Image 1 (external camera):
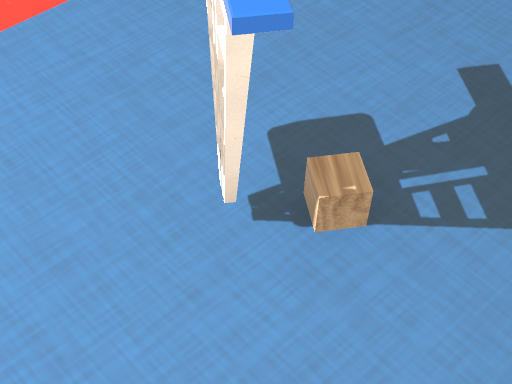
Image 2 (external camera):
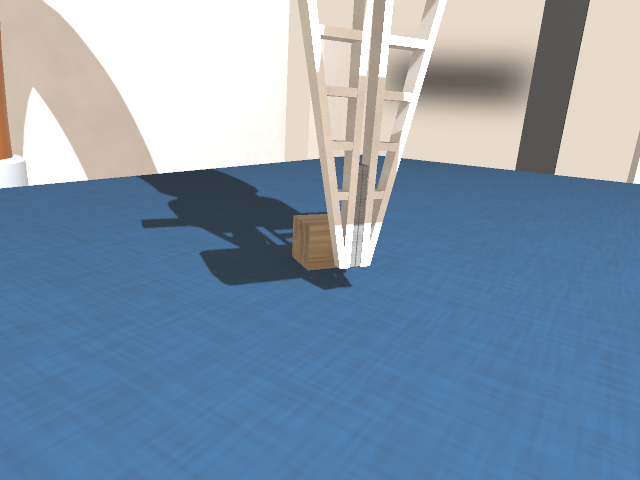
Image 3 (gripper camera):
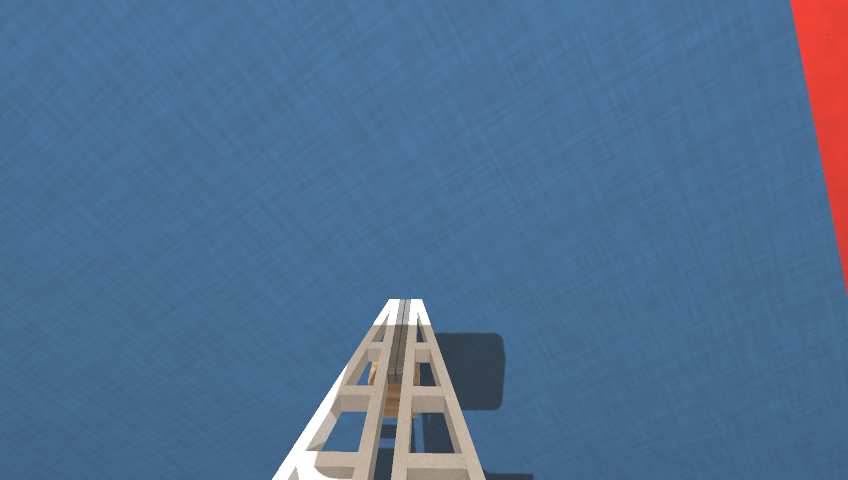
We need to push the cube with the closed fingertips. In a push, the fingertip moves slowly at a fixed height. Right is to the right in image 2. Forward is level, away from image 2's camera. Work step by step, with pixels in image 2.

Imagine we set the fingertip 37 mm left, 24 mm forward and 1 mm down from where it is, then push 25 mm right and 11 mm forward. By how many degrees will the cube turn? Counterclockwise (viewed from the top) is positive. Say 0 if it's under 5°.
Center of mass: [320, 240]
Path: [269, 246] to [323, 242]
Looking along the push, its line passes 8 mm right of the center of mass.
Pushing on the right turns it counterclockwise.
Answer: 44
